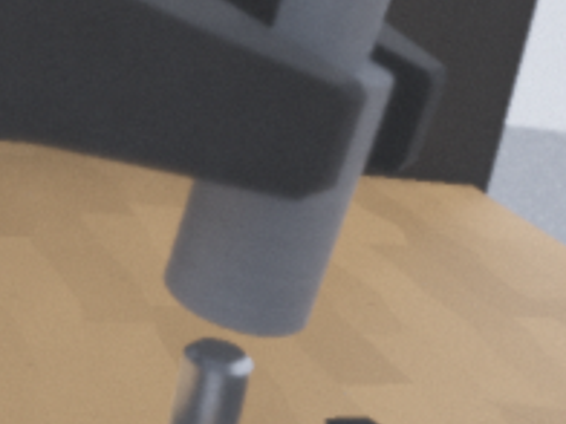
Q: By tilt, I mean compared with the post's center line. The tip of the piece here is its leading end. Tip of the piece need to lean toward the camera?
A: Yes
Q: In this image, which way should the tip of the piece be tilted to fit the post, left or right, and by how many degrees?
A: Right, 5 degrees
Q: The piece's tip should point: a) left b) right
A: b
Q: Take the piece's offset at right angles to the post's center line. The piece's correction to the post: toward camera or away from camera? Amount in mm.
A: Away from camera, 2.5 mm.
